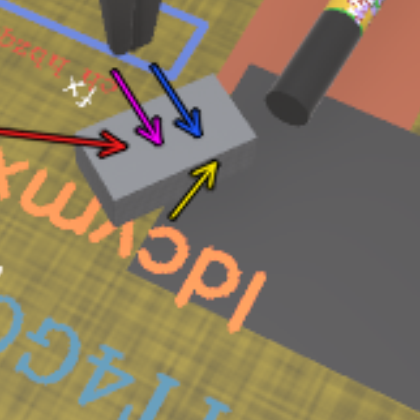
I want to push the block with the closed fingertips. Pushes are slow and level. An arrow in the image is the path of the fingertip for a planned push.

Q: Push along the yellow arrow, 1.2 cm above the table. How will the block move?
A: It slides, and turns counterclockwise by about 10° (seen from above).
